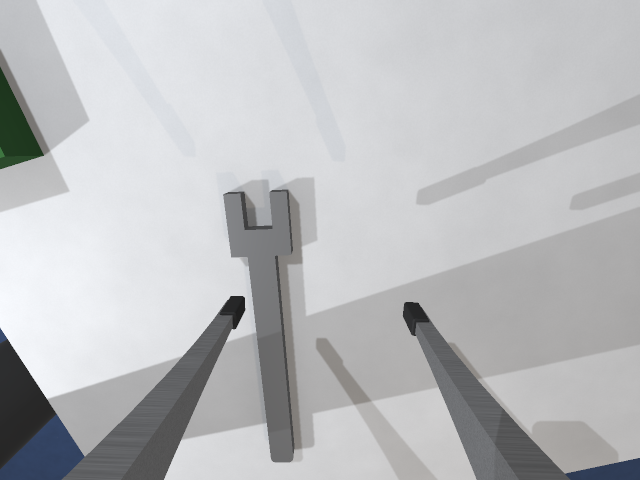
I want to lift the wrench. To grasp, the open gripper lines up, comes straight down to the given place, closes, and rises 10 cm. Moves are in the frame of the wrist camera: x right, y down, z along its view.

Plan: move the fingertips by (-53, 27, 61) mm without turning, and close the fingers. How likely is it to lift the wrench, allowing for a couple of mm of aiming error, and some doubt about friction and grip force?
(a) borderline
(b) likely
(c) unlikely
b

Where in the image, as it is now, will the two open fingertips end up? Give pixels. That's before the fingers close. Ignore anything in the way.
(183, 327) and (293, 331)

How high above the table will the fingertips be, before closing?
3 mm
